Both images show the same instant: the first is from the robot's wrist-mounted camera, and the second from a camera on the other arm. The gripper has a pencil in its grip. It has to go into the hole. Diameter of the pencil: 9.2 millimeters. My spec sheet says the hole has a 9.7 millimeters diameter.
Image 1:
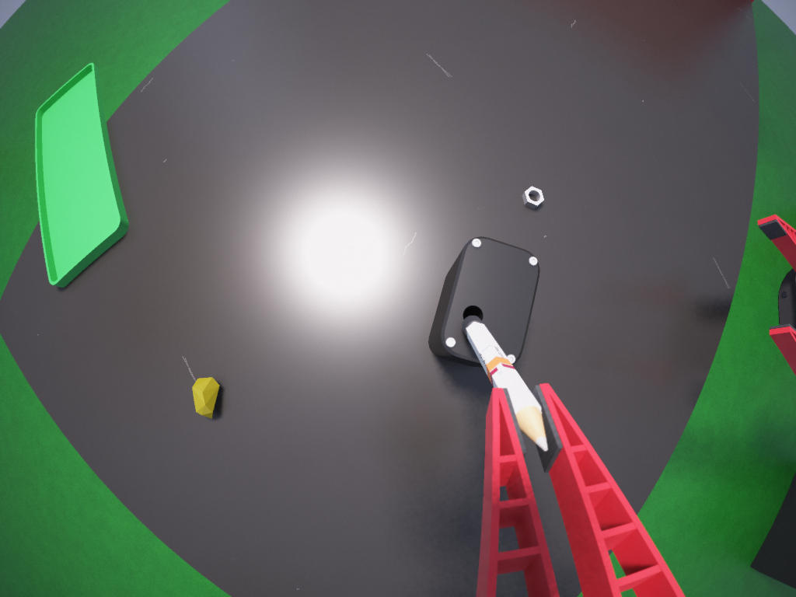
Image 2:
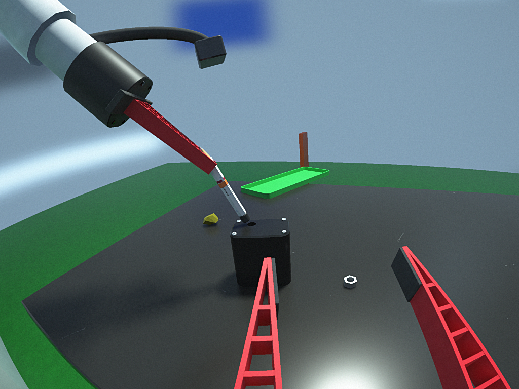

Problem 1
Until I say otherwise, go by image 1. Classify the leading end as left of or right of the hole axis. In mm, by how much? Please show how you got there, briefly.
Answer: Leading end at (471, 324), hole at (473, 315)
Gap along the axis ≈ 4.1 mm
Pushed straight in, it lands at (469, 325)
Its miss has a component of 3.6 px left
Scale that way ≈ 2.09 px/mm
Offset = 3.6 / 2.09 = 1.7 mm
Answer: 1.7 mm left
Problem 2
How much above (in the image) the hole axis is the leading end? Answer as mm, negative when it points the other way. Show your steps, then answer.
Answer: Leading end at (471, 324), hole at (473, 315)
Gap along the axis ≈ 4.1 mm
Pushed straight in, it lands at (469, 325)
Its miss has a component of 9.6 px down in the image
Scale that way ≈ 2.14 px/mm
Offset = 9.6 / 2.14 = 4.5 mm
Answer: -4.5
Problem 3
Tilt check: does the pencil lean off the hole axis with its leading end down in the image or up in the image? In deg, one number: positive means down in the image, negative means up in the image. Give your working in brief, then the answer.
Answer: Leading end at (471, 324)
50 mm back along its center line: (501, 373)
If it were straight, that would be at (502, 309)
The difference has a component of 63.5 px down in the image
At about 3.04 px/mm, that's 63.5 / 3.04 = 20.9 mm
Its back end leans asin(20.9 / 50) = 25° that way, so its leading end points up in the image
Answer: -25
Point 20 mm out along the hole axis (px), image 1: (483, 309)
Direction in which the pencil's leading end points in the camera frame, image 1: [-0.02, -0.26, 0.96]
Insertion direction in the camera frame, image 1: [-0.02, 0.16, 0.99]
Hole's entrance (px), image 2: (251, 224)
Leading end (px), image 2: (246, 220)
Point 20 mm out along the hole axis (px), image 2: (249, 206)
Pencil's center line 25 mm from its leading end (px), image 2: (234, 202)
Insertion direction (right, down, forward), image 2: [0.08, 0.95, 0.31]
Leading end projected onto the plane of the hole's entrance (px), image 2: (247, 224)
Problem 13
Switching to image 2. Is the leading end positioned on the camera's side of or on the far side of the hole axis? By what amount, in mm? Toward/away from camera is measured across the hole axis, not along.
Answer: 1.2 mm to the far side
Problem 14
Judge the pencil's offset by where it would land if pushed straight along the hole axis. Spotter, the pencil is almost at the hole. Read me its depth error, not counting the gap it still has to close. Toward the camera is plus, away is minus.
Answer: -1.2 mm
